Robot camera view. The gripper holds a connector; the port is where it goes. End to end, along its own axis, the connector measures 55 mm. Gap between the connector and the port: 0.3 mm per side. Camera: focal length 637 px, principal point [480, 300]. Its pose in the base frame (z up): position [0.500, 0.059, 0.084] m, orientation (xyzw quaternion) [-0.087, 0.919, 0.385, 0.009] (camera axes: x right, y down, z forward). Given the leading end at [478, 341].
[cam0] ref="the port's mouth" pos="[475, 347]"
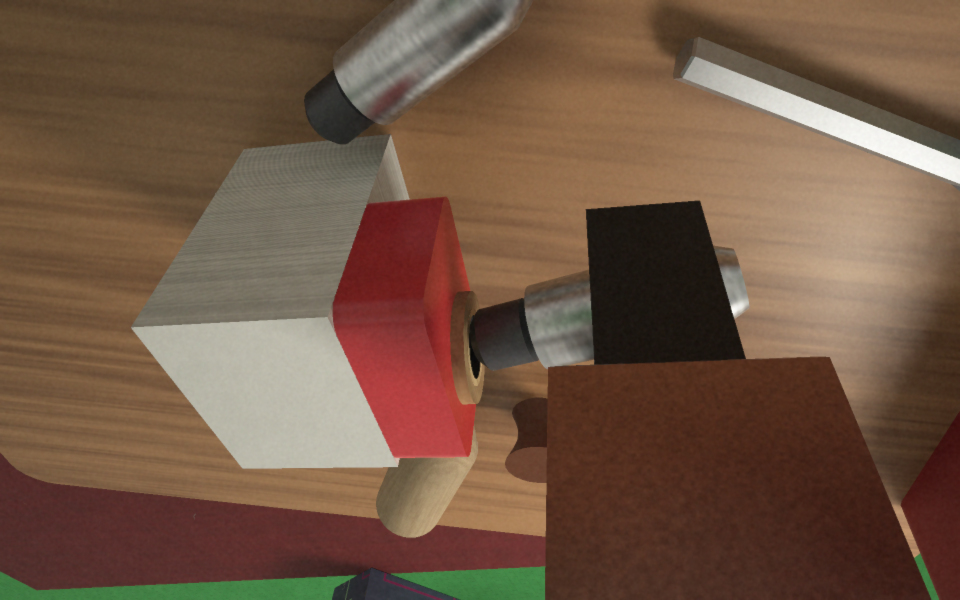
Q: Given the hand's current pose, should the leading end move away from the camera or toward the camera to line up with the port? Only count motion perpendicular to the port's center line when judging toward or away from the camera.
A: Away
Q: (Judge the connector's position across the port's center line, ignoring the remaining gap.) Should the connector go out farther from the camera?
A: Yes
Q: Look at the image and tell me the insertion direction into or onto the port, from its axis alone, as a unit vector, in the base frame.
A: [0.95, 0.31, 0.00]
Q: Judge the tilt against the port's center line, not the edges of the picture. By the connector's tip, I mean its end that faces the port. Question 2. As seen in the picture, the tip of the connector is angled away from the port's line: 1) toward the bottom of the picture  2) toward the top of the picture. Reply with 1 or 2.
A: 1
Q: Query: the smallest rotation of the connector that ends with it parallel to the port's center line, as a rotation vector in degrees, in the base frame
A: [0, 1, -14]
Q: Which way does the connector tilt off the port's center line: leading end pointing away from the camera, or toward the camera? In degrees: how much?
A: 10° away
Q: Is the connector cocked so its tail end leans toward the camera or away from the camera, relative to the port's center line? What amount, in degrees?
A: 10° toward
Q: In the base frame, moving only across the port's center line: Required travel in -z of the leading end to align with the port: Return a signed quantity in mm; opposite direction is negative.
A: 1.0
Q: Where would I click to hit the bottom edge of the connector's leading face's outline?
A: [483, 363]
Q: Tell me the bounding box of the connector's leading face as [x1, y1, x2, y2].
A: [469, 320, 486, 363]
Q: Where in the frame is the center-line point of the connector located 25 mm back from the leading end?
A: [589, 314]
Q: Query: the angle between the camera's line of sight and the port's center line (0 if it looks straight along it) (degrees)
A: 80
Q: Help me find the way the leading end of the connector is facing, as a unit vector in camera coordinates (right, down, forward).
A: [-0.92, 0.24, 0.31]
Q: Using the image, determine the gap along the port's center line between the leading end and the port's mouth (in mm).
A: 1.3
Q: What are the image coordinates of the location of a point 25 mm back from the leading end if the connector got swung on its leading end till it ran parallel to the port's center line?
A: [594, 336]
